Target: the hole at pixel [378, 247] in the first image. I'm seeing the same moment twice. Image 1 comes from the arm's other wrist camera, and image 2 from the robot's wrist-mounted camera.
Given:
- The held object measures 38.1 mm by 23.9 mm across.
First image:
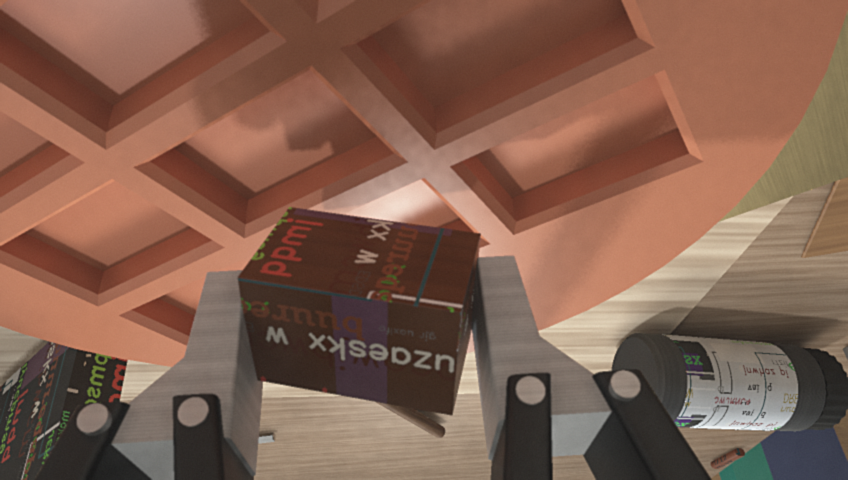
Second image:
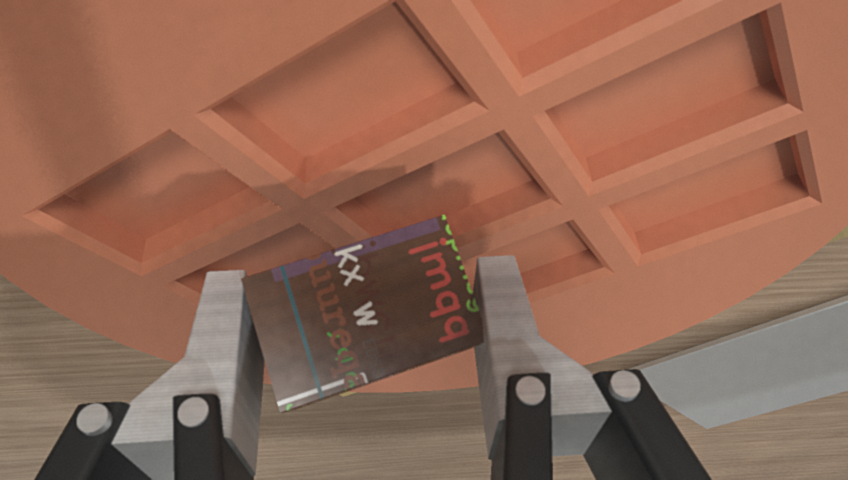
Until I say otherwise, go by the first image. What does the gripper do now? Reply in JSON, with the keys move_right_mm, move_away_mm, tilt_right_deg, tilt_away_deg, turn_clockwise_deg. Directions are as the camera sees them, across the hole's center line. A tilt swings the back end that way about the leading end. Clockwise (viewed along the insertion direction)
{"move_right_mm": -0.9, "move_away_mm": 20.4, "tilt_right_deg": 16, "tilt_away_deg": 22, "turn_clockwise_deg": -32}
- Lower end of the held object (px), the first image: [383, 269]
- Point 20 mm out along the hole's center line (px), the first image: [381, 320]
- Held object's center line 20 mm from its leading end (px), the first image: [355, 333]
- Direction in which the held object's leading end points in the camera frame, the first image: [0.20, -0.53, 0.82]
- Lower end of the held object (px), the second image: [346, 258]
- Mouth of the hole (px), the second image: [344, 112]
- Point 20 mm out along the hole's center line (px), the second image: [344, 196]
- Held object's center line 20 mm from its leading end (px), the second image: [378, 356]
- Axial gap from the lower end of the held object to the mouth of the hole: 1.94 cm
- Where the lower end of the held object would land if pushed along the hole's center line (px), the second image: [346, 182]
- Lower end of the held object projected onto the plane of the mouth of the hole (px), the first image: [380, 194]
